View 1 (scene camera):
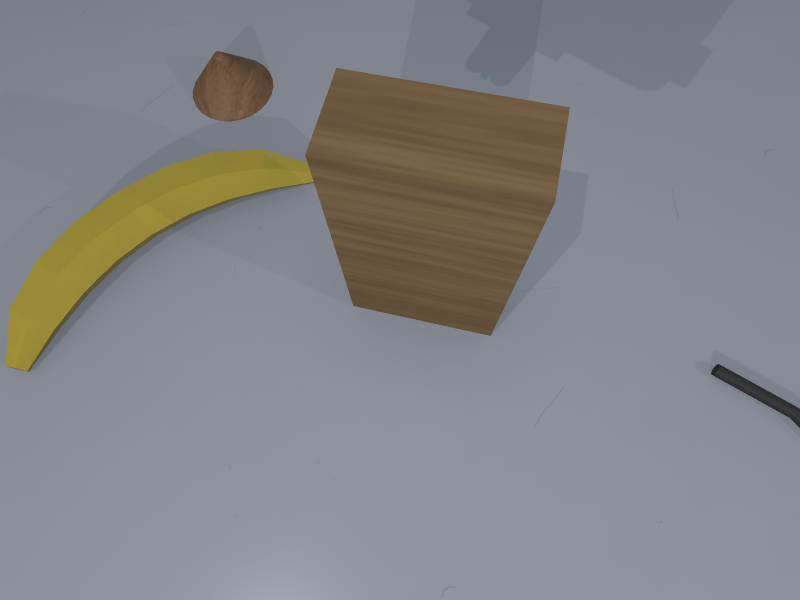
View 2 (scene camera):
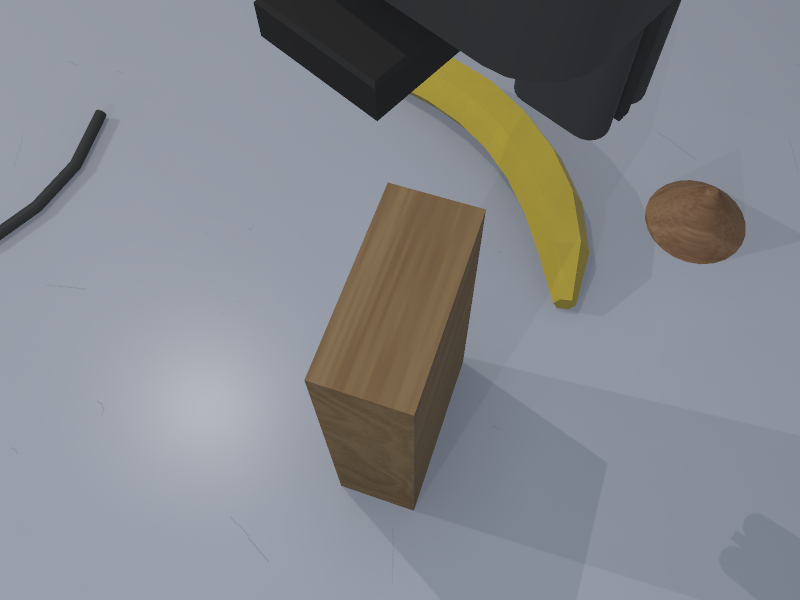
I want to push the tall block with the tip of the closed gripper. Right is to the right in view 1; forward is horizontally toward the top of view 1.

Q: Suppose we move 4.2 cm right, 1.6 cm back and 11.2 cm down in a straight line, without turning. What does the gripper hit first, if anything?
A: The tall block
